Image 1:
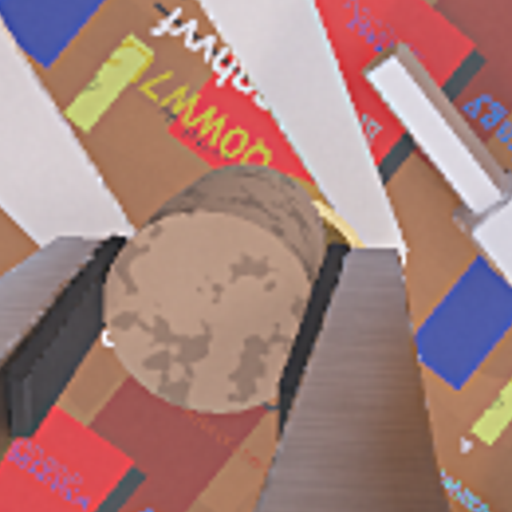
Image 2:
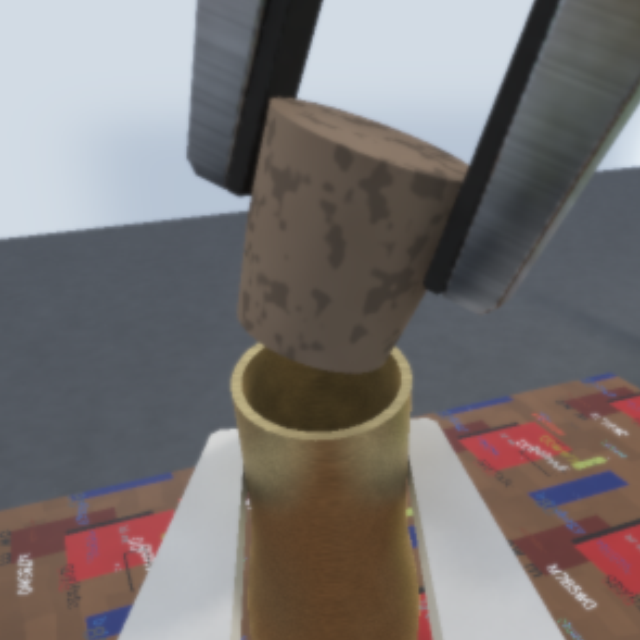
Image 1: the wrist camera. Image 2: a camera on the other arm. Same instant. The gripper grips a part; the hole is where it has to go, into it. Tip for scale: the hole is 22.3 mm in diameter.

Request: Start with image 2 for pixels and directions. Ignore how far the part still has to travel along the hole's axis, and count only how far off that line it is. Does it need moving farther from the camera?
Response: Yes.
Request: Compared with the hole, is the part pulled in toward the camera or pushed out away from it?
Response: Pulled in
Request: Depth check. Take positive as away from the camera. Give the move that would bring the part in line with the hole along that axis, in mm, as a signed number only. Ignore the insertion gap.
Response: +8
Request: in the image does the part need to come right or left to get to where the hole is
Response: right
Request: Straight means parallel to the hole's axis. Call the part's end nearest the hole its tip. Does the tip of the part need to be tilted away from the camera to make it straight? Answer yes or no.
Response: yes
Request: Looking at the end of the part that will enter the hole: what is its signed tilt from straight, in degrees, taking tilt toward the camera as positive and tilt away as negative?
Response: 11°
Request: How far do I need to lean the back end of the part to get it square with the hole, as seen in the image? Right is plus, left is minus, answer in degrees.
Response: -20°
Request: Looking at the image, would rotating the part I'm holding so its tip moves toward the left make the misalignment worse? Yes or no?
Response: Yes
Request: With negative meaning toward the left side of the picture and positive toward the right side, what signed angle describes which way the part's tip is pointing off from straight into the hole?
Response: -20°
